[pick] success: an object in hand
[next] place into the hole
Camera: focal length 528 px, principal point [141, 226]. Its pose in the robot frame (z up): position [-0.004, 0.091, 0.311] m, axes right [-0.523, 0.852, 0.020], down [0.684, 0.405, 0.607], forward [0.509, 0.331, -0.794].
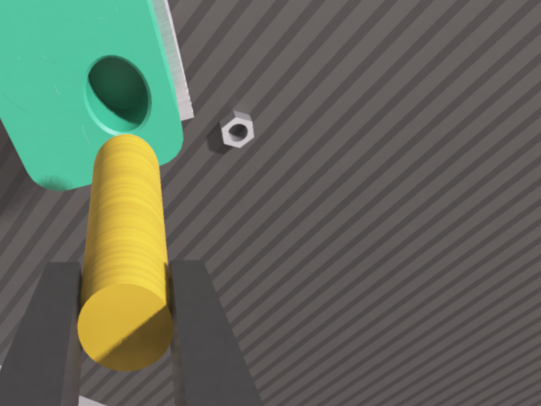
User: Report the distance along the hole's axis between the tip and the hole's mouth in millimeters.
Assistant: 29 mm

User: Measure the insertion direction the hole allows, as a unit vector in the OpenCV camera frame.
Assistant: [-0.02, -0.61, 0.79]

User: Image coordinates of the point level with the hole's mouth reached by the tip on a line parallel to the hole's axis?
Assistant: [126, 126]

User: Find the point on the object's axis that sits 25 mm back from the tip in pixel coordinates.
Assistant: [126, 231]

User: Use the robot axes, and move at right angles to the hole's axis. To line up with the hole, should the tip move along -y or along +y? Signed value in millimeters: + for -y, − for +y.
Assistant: 7

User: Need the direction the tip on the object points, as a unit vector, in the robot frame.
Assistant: [0.00, 0.00, -1.00]

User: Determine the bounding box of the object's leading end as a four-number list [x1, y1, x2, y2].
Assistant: [93, 134, 159, 210]

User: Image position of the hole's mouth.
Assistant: [117, 97]

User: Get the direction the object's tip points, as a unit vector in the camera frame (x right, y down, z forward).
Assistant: [-0.02, -0.61, 0.79]

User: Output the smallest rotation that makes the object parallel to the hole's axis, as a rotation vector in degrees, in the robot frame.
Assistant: [0, 0, 0]

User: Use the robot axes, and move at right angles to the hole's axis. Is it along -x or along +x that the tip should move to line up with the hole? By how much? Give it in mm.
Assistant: 7 mm -x

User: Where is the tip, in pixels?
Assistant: [126, 174]

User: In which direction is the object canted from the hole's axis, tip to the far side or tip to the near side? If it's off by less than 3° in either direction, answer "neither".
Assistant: neither

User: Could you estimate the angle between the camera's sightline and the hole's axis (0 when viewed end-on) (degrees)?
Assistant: 23.7

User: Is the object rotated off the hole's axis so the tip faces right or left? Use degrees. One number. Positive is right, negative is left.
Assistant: 0.0

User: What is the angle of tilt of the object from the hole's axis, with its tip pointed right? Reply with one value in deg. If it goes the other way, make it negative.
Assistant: 0.0

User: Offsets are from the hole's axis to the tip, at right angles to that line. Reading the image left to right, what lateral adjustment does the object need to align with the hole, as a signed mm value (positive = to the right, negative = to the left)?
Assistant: -3 mm

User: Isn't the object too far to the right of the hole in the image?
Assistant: Yes

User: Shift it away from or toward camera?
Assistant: Toward

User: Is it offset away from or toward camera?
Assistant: Away

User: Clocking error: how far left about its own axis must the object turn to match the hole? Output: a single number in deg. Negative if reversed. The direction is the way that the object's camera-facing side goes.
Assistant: 16.3

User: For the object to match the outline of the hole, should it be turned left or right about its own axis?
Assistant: left

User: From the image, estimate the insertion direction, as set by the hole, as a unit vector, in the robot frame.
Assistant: [0.00, 0.00, -1.00]
